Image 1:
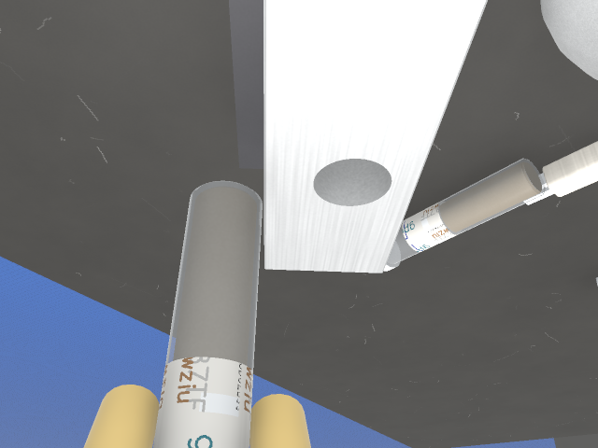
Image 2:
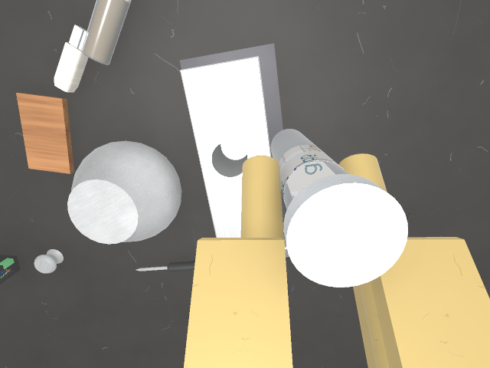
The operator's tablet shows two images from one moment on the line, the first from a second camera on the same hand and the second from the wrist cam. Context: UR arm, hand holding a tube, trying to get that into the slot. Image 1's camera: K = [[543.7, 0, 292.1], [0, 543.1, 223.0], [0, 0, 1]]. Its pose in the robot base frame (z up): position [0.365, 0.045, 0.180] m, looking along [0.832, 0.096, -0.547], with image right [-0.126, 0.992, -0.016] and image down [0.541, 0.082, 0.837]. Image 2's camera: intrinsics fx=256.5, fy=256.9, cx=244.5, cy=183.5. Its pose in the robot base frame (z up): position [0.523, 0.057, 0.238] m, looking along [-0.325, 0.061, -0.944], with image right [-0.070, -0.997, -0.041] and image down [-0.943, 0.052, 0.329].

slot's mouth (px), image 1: (352,183)
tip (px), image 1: (226,200)
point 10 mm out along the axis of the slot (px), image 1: (353,212)
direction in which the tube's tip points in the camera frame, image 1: [0.02, -0.84, 0.55]
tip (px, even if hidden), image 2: (288,146)
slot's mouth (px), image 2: (229,159)
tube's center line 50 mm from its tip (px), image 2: (303,170)
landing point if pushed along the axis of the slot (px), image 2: (287,145)
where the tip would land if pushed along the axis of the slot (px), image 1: (228,187)
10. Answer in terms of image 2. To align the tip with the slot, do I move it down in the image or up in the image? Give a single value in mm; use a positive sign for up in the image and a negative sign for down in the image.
-9.3
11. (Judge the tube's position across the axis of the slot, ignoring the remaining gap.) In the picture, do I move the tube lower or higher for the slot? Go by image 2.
Move it lower in the picture.
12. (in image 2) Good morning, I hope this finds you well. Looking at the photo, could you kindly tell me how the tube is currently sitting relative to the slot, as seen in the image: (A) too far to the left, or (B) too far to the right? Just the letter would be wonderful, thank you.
B
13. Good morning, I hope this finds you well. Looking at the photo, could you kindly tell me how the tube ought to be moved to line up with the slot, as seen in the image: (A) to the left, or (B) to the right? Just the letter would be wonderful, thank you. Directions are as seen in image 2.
A
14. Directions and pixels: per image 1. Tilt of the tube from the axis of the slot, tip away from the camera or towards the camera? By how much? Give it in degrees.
0 deg
